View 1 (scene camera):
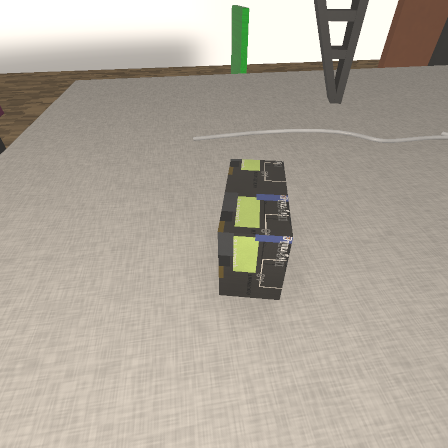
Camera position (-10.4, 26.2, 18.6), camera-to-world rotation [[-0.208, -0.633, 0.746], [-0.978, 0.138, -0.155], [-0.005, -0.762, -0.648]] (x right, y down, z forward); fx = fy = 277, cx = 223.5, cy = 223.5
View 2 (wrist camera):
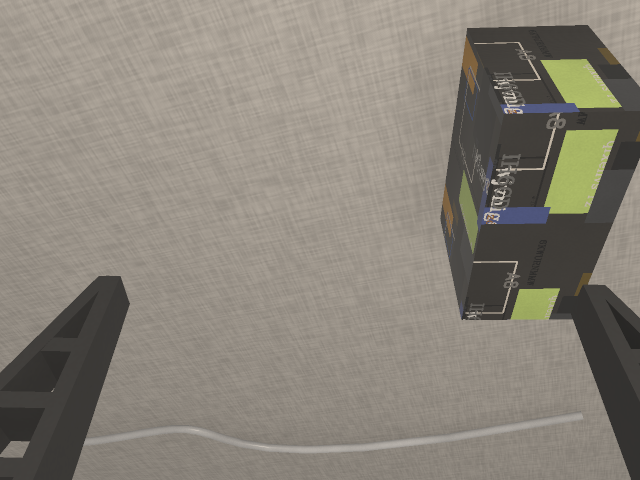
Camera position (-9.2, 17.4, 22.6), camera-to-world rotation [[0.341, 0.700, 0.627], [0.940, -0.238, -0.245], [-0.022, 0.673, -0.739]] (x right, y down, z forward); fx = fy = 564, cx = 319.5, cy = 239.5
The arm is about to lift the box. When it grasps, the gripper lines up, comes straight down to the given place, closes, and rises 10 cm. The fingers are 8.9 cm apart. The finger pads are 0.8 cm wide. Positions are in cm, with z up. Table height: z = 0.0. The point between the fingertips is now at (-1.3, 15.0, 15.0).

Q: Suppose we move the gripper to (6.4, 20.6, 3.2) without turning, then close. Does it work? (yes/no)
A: yes

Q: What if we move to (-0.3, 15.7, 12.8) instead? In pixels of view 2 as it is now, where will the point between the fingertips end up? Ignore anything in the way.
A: (389, 243)

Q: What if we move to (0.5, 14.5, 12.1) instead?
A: (349, 256)

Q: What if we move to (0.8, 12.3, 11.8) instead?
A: (278, 274)

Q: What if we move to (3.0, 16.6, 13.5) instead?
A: (457, 342)

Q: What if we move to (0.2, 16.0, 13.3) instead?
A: (407, 267)

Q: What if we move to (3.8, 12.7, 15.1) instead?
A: (327, 438)

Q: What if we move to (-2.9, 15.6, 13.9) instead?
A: (354, 189)
